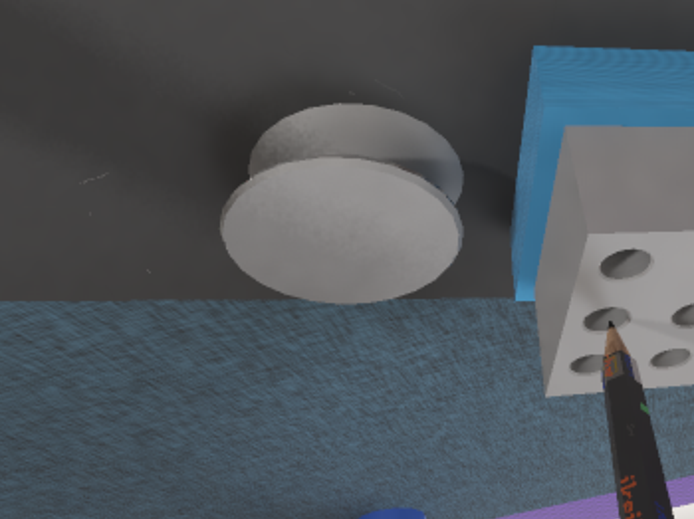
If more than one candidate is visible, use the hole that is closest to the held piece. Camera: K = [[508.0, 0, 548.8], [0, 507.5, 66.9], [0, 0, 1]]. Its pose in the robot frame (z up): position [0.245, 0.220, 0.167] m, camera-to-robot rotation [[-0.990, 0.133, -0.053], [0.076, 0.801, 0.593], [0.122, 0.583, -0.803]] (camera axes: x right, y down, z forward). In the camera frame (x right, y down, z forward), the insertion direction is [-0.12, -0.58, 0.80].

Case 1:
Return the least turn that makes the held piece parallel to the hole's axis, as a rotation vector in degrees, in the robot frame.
[-34, -5, 0]

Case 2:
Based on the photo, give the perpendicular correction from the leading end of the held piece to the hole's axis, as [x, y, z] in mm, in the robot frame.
[0.6, 5.6, 0.0]

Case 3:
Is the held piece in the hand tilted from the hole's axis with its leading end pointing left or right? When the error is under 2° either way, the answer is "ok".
ok

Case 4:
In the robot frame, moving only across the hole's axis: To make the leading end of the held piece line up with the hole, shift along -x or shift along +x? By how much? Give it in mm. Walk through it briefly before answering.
Move right ≈ -1.2 mm, along [-0.99, -0.10, 0.00]
Move to the far side ≈ 5.5 mm, along [-0.10, 0.99, 0.00]
x: -1.2 × -0.99 + 5.5 × -0.1 = 0.6 mm
Answer: 0.6 mm +x

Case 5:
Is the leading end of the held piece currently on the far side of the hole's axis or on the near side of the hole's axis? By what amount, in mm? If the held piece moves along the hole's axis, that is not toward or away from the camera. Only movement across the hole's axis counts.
5.5 mm to the near side

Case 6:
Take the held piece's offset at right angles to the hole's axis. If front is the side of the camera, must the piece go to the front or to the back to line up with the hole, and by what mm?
To the back, 5.5 mm.

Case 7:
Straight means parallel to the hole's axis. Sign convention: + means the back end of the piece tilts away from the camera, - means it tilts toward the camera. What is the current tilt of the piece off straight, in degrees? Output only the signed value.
-34
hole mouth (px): x=606, y=321
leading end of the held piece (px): x=610, y=322
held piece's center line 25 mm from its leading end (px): x=619, y=371
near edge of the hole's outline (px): x=604, y=309
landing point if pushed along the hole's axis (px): x=608, y=312
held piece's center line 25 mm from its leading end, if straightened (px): x=629, y=408
